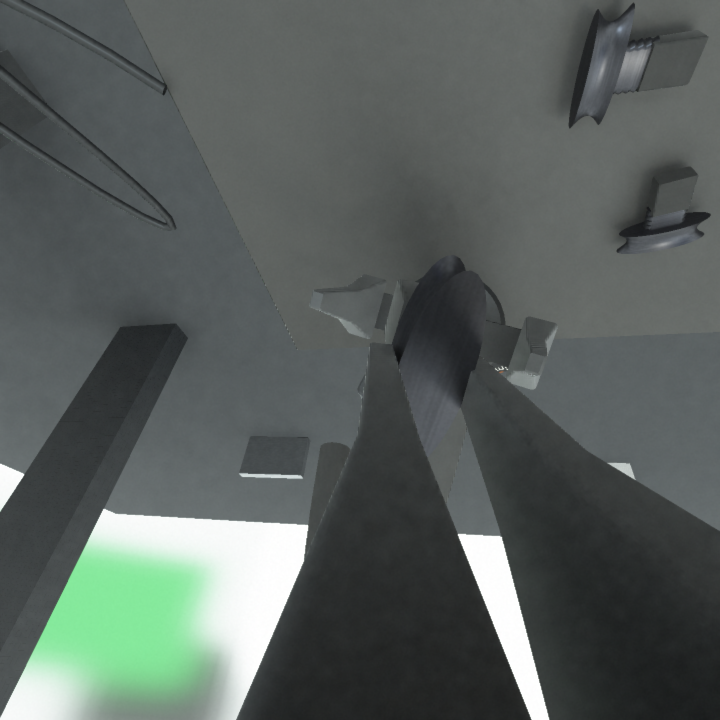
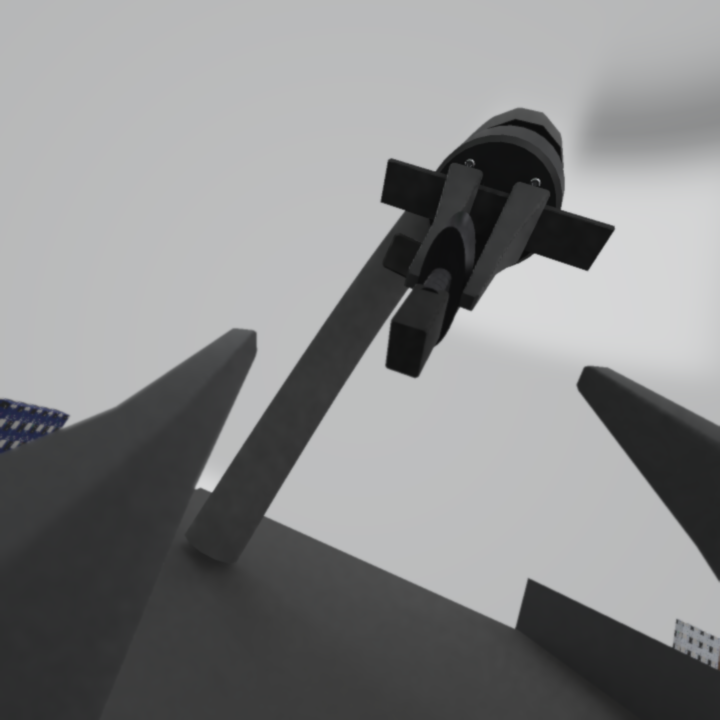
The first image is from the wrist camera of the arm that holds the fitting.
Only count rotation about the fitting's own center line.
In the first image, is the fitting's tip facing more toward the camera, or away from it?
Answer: Away
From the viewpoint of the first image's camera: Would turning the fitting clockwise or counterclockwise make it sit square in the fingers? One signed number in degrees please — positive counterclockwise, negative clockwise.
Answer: 6
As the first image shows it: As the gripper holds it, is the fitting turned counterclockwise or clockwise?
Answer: Clockwise
